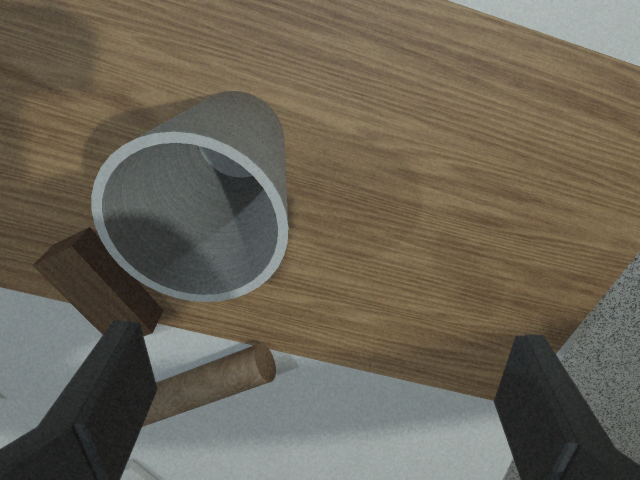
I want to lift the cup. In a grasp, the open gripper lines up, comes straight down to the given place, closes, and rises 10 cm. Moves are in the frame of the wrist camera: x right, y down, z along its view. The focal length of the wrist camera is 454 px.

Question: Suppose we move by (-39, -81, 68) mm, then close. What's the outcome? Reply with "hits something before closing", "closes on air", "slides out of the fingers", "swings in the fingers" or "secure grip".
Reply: slides out of the fingers

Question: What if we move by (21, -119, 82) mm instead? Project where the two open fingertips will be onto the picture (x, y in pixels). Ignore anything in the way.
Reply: (276, 19) and (474, 23)
